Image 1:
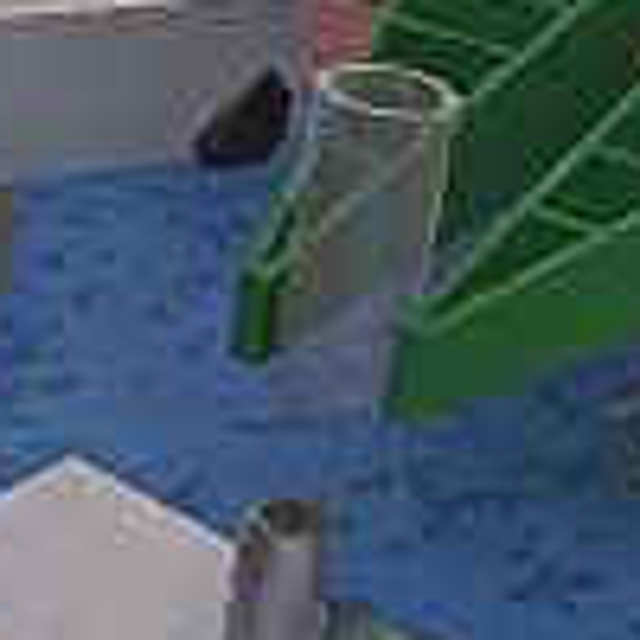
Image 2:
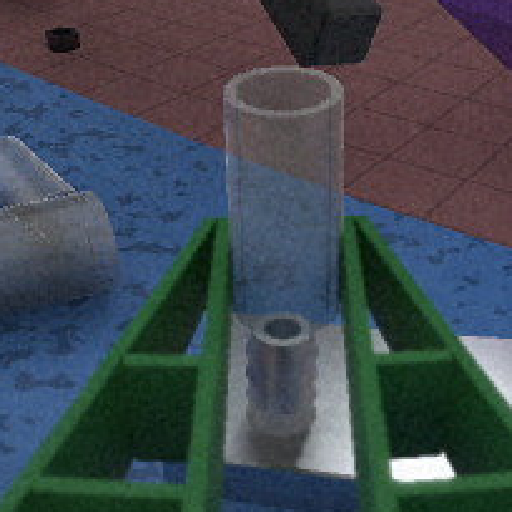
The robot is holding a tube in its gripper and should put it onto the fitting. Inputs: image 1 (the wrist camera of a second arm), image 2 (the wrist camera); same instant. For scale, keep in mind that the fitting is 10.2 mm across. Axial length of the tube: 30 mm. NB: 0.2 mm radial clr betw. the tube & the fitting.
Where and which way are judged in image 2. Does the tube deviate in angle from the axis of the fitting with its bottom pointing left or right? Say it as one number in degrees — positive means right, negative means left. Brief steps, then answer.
Bottom at (286, 305)
30 mm back along its center line: (283, 91)
If it were straight, that would be at (289, 87)
The difference has a component of 6.1 px left
At about 9.02 px/mm, that's 6.1 / 9.02 = 0.7 mm
Its back end leans asin(0.7 / 30) = 1° that way, so its bottom points right
So: 1
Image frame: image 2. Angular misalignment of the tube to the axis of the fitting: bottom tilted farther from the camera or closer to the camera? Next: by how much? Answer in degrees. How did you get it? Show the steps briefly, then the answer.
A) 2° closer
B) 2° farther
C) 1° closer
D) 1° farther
Bottom at (286, 305)
30 mm back along its center line: (283, 91)
If it were straight, that would be at (289, 87)
The difference has a component of 3.7 px closer to the camera
At about 3.5 px/mm, that's 3.7 / 3.5 = 1.1 mm
Its back end leans asin(1.1 / 30) = 2° that way, so its bottom points farther from the camera
So: B
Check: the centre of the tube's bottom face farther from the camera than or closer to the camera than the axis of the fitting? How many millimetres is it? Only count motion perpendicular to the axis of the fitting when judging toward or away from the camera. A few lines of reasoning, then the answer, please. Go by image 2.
Image 2: bottom at (286, 305), fitting at (282, 328)
Image 1: bottom at (337, 381), fitting at (287, 514)
Let g be the gap along the axis, d the offset away from image 2's camera, and s the offset to the right in image 2
s ≈ 0.5 mm
In image 2 it looks 2.9 mm out along the axis: 0.8 g + 0.6 d = 2.9
In image 1 it looks 13.5 mm out along the axis: 0.84 g - 0.5 d + 0.22 s = 13.5
Solving: g = 10.5 mm, d = -9.2 mm
So: 9.2 mm closer
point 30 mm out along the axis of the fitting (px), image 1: (322, 234)
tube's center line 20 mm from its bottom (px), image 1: (370, 192)
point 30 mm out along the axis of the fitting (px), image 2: (284, 136)
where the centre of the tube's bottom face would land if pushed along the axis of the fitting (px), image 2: (285, 369)
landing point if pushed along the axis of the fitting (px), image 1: (325, 472)
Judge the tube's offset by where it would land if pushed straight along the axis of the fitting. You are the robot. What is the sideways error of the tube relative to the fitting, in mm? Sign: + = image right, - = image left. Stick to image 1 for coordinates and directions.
+3.2 mm
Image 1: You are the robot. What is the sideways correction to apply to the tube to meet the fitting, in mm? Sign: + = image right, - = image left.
-3.2 mm
